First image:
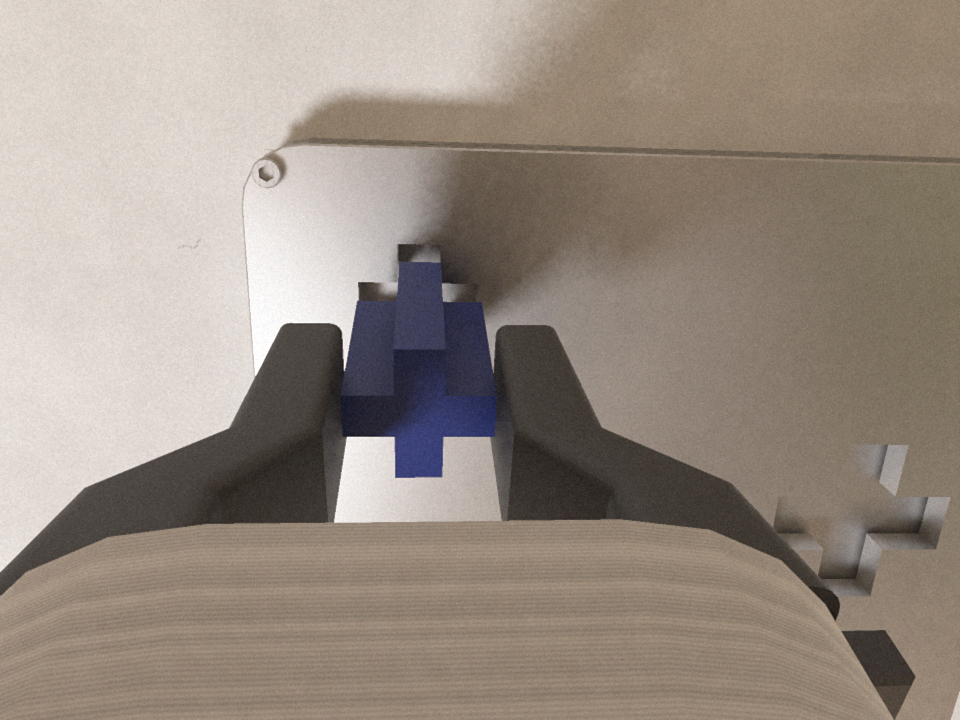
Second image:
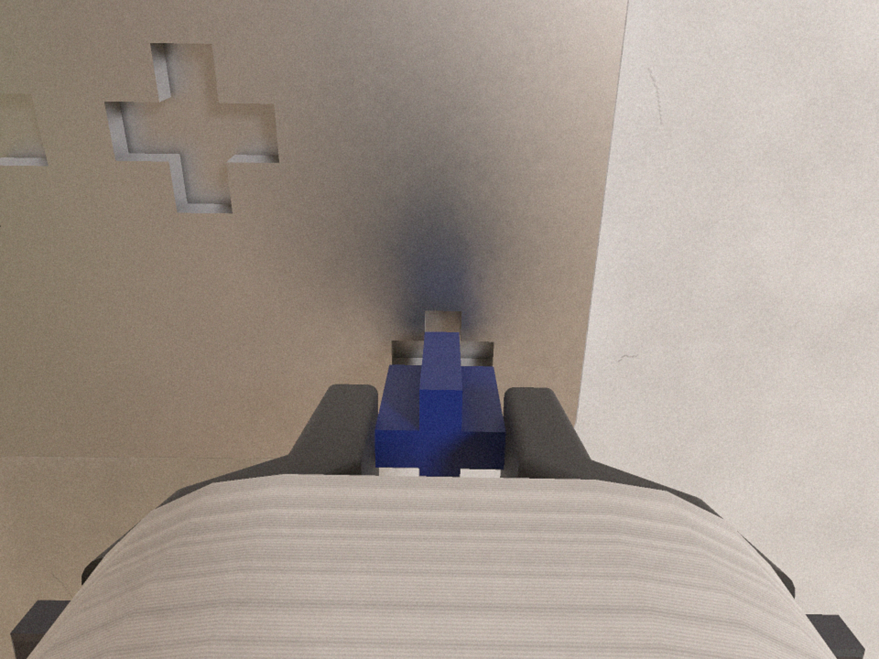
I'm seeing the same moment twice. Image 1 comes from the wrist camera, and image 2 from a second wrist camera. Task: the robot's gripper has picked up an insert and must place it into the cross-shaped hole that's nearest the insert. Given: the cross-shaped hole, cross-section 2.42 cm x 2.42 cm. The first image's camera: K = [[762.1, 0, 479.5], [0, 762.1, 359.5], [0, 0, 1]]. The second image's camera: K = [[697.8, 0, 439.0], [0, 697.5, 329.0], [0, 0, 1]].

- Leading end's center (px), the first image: (419, 319)
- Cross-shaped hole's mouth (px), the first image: (418, 303)
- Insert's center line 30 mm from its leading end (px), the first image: (419, 405)
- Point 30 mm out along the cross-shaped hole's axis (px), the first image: (415, 353)
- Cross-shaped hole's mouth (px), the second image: (442, 356)
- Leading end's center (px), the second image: (441, 381)
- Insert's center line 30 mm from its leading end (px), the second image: (440, 442)
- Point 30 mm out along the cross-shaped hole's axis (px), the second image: (444, 429)
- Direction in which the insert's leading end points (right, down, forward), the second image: [0.01, -0.30, 0.95]
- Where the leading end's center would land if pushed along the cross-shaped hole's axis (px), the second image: (440, 357)
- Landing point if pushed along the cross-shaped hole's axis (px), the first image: (420, 303)
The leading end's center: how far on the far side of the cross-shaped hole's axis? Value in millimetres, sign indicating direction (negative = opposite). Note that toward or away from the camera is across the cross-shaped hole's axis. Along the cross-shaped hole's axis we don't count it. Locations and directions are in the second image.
0
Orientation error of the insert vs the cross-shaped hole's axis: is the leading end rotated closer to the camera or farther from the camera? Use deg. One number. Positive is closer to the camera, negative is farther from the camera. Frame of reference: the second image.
-9
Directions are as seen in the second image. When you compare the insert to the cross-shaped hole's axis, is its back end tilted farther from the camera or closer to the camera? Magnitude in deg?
Closer, 9 deg
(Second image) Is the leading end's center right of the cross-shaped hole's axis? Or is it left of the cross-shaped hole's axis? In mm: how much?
0 mm
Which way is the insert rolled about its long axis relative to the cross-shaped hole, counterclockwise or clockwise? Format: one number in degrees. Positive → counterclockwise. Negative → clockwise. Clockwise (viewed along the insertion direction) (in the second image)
0
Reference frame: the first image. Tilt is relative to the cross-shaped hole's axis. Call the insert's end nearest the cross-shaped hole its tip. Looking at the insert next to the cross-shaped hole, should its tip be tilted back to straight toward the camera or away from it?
Its tip should be tilted back away from the camera.
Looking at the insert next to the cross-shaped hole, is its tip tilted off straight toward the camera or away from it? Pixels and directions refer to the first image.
Its tip is tilted off toward the camera.
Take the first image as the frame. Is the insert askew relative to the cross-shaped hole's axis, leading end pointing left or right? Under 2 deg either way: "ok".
ok
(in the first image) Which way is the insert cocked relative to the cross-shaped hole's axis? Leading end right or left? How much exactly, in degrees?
Left, 2 deg
